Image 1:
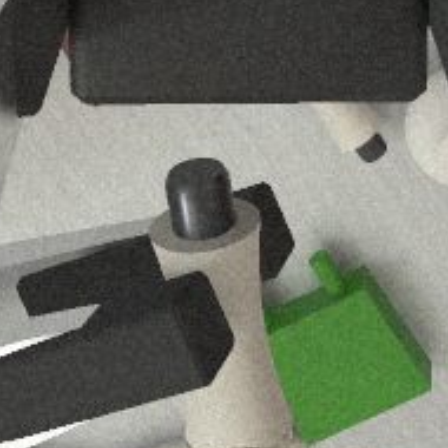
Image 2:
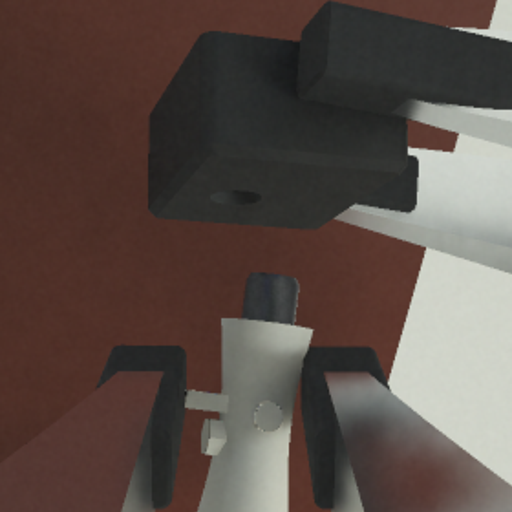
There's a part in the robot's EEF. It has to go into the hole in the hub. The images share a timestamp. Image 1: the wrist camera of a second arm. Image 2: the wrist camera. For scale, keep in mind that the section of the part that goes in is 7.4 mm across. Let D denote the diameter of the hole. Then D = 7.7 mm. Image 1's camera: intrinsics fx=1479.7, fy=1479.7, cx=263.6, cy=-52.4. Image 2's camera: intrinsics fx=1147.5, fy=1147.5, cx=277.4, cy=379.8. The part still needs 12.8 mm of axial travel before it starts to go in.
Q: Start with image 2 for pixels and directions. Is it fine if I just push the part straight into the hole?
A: No. Swing the part's tail end 7° to the right and 6° toward the viewer, pivoting on its tip. Shift the part 5.2 mm to the left and 6.5 mm away from the viewer. Then guide it straight in.
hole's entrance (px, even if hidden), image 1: (264, 52)
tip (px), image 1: (195, 170)
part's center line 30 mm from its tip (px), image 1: (233, 397)
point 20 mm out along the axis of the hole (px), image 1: (264, 218)
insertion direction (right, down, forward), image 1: [0.00, -0.98, -0.22]
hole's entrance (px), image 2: (236, 197)
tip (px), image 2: (273, 276)
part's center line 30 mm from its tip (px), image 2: (246, 492)
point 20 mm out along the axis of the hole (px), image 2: (236, 334)
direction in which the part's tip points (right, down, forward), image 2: [0.12, -0.99, 0.01]
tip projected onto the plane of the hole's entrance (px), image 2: (273, 185)
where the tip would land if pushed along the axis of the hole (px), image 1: (194, 61)

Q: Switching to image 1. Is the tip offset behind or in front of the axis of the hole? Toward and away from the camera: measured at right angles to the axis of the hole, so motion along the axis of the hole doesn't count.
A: in front
